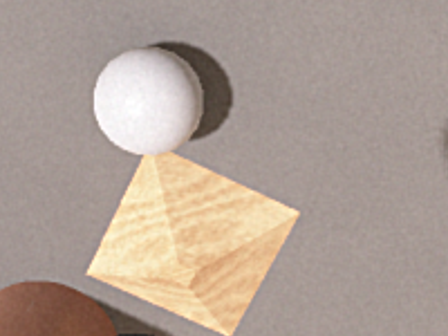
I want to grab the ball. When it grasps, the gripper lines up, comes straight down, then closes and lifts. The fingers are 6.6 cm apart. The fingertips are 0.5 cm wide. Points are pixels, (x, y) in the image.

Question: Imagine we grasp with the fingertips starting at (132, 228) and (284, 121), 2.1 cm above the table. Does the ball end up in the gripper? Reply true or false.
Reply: false
